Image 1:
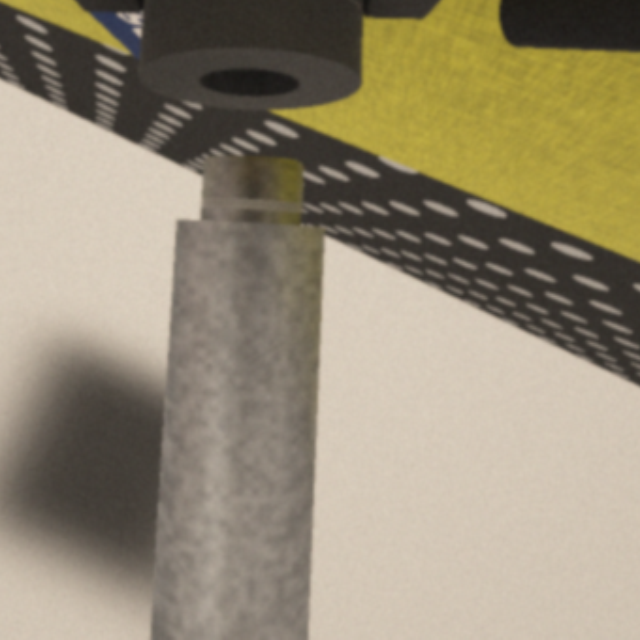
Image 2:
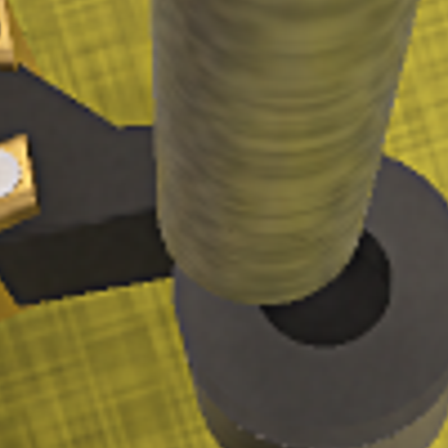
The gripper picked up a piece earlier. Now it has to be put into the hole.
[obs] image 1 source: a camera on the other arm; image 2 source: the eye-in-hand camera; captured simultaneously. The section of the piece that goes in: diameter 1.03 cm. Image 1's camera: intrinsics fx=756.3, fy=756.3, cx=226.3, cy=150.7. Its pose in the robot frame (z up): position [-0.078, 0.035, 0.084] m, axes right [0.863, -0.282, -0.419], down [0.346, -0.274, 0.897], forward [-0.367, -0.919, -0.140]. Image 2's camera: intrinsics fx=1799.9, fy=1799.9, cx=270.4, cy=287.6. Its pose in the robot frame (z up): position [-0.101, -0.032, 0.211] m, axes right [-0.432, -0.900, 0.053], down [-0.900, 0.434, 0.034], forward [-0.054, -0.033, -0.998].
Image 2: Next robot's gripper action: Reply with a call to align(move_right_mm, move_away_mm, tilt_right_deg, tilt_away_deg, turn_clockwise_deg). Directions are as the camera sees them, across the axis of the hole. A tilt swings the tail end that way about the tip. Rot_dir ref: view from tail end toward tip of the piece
align(5.0, -0.2, -4, 0, 0)
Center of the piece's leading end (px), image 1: (253, 160)
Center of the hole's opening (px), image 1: (249, 83)
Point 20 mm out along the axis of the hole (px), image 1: (242, 263)
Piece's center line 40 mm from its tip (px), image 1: (232, 569)
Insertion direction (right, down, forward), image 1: [0.04, -0.98, 0.18]
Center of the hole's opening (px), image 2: (323, 281)
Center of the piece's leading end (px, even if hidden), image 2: (257, 239)
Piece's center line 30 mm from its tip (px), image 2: (276, 61)
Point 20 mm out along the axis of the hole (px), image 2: (322, 185)
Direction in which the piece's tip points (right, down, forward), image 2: [-0.05, 0.34, 0.94]
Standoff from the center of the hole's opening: 0.010 m
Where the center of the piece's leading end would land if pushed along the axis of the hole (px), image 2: (262, 282)
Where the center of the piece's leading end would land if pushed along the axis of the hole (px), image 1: (257, 70)
